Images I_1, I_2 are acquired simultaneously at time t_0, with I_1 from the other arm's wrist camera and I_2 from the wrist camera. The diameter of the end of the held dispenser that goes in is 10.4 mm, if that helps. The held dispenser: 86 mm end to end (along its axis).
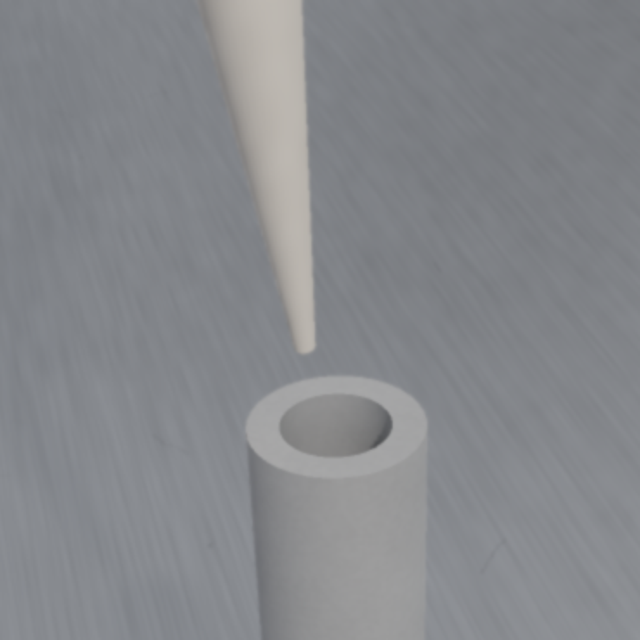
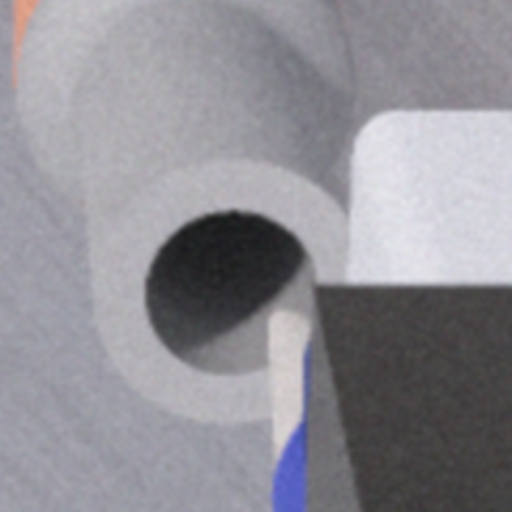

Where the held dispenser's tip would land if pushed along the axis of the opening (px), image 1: x=308, y=422
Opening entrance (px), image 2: x=231, y=293
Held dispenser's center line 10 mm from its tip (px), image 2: x=301, y=352
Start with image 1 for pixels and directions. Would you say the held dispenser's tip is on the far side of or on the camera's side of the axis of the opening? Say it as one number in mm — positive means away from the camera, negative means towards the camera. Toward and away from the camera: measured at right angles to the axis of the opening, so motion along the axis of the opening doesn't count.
+0.5
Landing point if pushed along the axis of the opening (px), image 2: x=273, y=281
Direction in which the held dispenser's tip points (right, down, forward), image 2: [-0.02, -0.10, 1.00]
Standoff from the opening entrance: 9.0 mm
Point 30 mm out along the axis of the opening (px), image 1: x=326, y=144
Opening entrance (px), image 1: x=335, y=424
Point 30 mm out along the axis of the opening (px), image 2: x=268, y=459
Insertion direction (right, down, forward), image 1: [0.10, 0.81, 0.58]
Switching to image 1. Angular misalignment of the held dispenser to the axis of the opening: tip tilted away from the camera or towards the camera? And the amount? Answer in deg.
Away, 8 deg
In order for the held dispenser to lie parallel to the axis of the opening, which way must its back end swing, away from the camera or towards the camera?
Away
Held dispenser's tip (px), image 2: x=284, y=325
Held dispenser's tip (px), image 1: x=304, y=346
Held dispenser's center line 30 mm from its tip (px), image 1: x=260, y=70
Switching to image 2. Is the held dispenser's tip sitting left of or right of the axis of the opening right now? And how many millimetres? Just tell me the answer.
Right, 2.8 mm
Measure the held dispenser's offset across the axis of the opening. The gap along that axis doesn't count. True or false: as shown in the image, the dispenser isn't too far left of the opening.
True
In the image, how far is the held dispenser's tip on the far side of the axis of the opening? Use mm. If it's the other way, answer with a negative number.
-0.1
